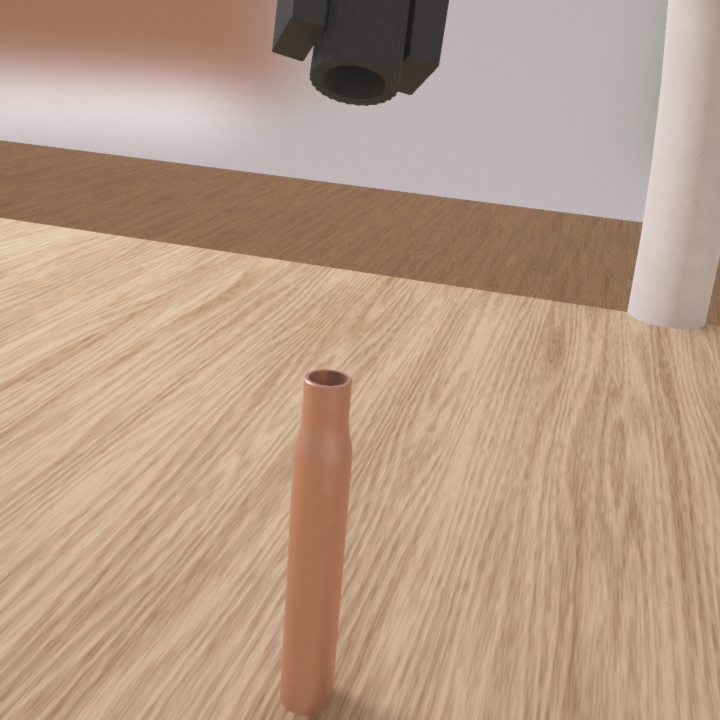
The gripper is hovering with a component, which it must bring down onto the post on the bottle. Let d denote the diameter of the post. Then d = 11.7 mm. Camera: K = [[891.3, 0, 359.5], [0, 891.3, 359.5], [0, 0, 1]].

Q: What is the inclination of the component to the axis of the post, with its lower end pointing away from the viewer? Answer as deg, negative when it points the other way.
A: -34
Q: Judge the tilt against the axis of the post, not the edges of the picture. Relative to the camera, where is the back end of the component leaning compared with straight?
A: Away from the camera
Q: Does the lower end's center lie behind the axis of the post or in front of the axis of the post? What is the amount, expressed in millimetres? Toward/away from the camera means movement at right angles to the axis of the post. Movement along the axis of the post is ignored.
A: 0 mm
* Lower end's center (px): x=354, y=82
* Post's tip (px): x=328, y=377
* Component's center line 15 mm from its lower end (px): x=362, y=21
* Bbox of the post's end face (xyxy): [304, 368, 352, 387]
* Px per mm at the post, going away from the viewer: 1.6
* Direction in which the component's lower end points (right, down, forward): [-0.12, 0.97, -0.22]
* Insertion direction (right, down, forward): [-0.08, 0.93, 0.36]
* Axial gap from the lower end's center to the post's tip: 69 mm
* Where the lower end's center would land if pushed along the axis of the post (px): x=333, y=377
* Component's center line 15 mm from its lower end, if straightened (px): x=359, y=8
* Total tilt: 34°
